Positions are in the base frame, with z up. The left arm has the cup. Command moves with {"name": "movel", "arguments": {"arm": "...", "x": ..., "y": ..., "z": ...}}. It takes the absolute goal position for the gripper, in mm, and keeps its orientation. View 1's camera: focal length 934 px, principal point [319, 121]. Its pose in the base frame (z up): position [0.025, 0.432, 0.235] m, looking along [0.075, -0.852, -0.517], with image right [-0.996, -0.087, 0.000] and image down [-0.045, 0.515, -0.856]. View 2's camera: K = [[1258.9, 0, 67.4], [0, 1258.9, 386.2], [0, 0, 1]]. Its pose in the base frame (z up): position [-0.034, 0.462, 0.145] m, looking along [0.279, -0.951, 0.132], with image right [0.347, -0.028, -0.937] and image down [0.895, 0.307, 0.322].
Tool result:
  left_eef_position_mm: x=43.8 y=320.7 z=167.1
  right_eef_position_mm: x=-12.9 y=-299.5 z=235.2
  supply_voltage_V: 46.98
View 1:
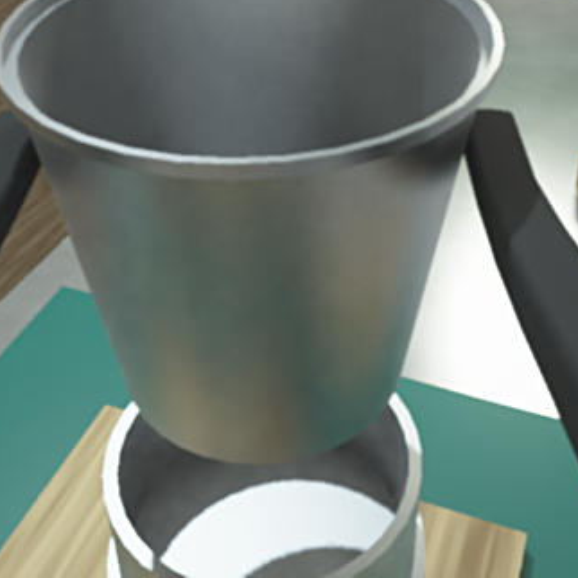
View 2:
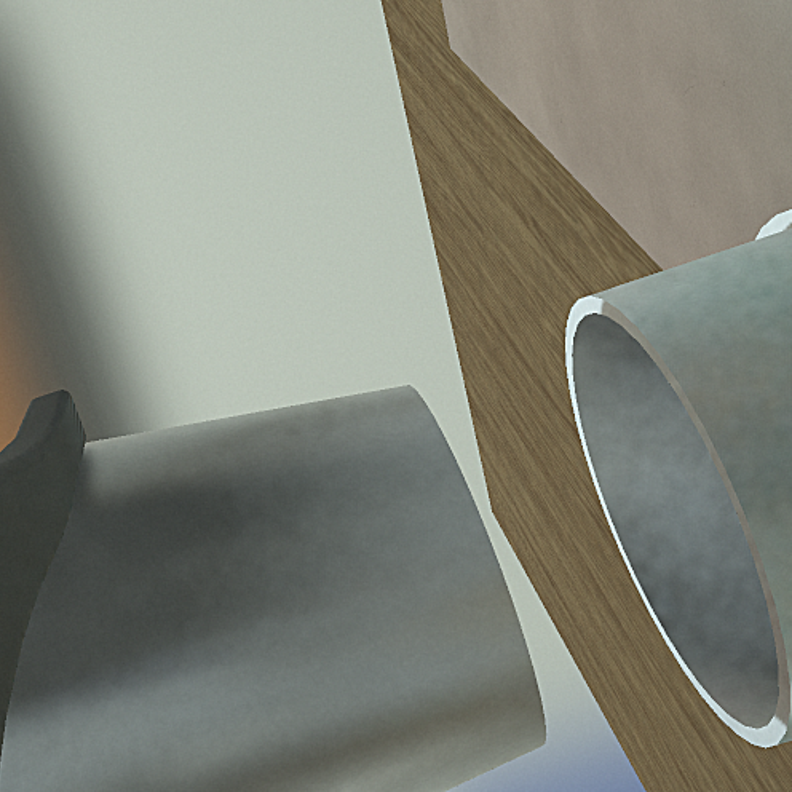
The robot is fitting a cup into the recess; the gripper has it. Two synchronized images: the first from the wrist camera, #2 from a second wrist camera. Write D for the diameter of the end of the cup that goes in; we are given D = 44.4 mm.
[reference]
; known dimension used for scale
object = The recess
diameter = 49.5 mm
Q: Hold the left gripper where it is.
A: {"name": "movel", "arguments": {"arm": "left", "x": 43.8, "y": 320.7, "z": 167.1}}
